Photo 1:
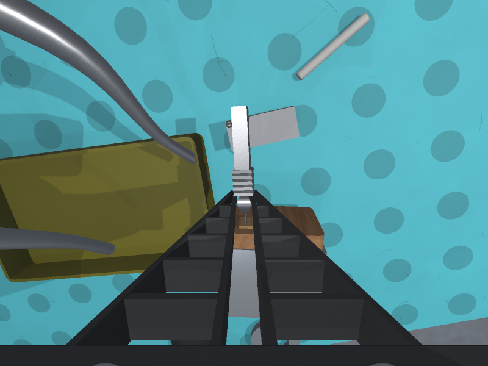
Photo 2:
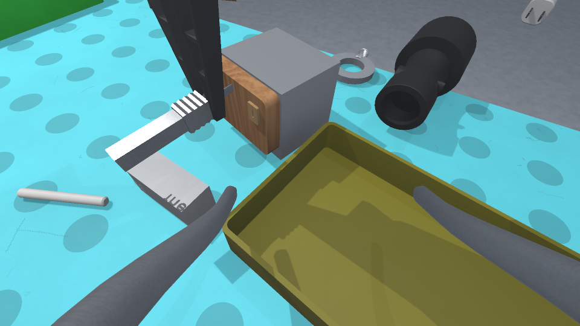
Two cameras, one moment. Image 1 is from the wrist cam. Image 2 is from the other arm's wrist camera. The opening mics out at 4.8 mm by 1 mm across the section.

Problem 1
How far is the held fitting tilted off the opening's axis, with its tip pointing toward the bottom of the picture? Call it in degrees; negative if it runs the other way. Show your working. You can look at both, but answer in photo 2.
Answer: Tip at (232, 87)
50 mm back along its center line: (133, 150)
If it were straight, that would be at (124, 139)
The difference has a component of 13.3 px toward the bottom of the picture
At about 2.77 px/mm, that's 13.3 / 2.77 = 4.8 mm
Its tail end leans asin(4.8 / 50) = 6° that way, so its tip points toward the top of the picture
So: -6

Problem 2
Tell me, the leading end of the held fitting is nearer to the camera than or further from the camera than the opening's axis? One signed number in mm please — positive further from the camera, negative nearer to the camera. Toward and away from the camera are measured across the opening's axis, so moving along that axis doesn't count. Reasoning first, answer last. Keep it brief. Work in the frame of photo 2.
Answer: Photo 2: tip at (232, 87), opening at (252, 114)
Photo 1: tip at (246, 223), opening at (246, 221)
Let g be the gap along the axis, d the offset away from photo 2's camera, and s the offset downward in photo 2
s ≈ -15.8 mm
In photo 2 it looks 2.0 mm out along the axis: 0.9 g + 0.43 d + 0.03 s = 2.0
In photo 1 it looks -0.2 mm across the axis (right is positive): 0.77 d - 0.64 s = -0.2
Solving: g = 9.1 mm, d = -13.4 mm
So: -13.4

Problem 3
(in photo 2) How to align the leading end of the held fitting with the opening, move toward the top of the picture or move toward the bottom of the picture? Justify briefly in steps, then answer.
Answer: Tip at (232, 87), opening at (252, 114)
Gap along the axis ≈ 9.0 mm
Pushed straight in, it lands at (247, 80)
Its miss has a component of 32.0 px toward the top of the picture
Scale that way ≈ 2.02 px/mm
Offset = 32.0 / 2.02 = 15.8 mm
So: down

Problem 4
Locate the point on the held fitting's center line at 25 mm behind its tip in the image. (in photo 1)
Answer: (243, 175)

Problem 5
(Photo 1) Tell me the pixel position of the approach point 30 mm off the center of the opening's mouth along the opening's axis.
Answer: (246, 173)

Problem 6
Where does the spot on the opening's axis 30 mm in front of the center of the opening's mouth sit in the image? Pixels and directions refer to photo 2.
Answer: (204, 140)

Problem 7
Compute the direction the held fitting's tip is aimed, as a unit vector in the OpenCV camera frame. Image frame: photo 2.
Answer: [0.68, -0.61, 0.41]

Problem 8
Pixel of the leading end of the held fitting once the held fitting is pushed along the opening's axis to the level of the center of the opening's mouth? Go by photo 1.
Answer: (246, 238)
